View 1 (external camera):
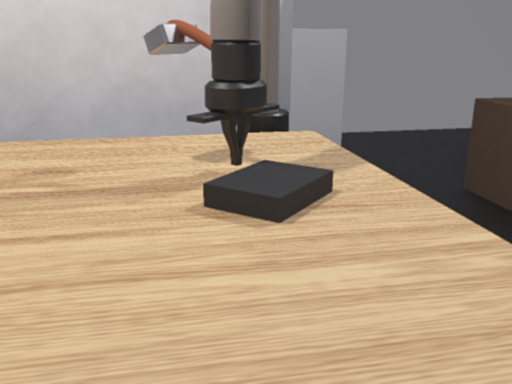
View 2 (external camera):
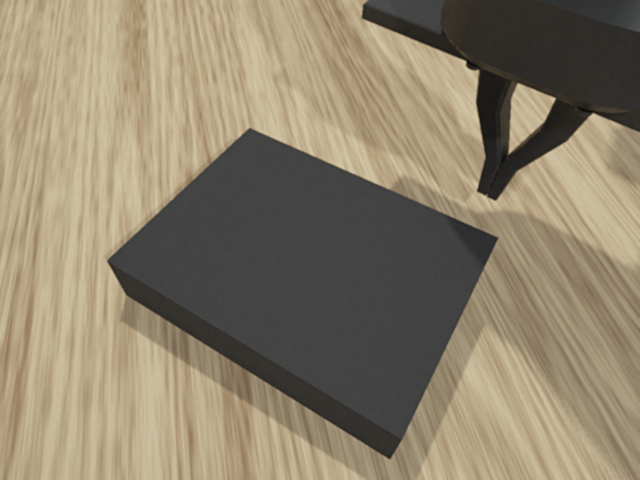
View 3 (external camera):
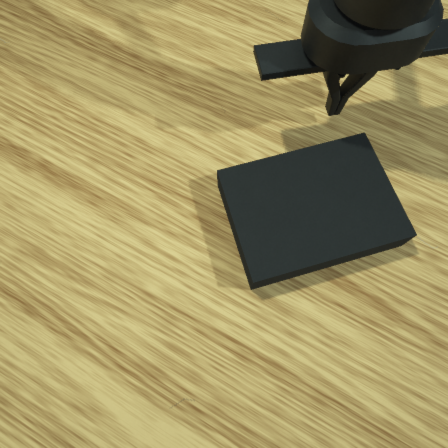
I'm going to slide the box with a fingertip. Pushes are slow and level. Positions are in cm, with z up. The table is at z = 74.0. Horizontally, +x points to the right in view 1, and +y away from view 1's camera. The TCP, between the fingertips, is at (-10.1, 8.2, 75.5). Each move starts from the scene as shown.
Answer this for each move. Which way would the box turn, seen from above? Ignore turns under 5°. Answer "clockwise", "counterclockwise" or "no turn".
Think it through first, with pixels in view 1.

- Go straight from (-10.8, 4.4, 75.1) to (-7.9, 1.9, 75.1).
Center of mass: (271, 187)
Path: (228, 177) to (255, 184)
Looking along the push, its line passes 0.1 cm right of the center of mass.
That leaves almost no lever to turn it.
Answer: no turn

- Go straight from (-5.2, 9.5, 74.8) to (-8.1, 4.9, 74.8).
Center of mass: (271, 187)
Path: (280, 167) to (254, 178)
Looking along the push, its line passes 3.6 cm right of the center of mass.
Pushing on the right turns it counterclockwise.
Answer: counterclockwise

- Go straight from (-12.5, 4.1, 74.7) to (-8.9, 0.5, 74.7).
Center of mass: (271, 187)
Path: (212, 181) to (245, 192)
Looking along the push, its line passes 1.9 cm right of the center of mass.
Pushing on the right turns it counterclockwise.
Answer: counterclockwise
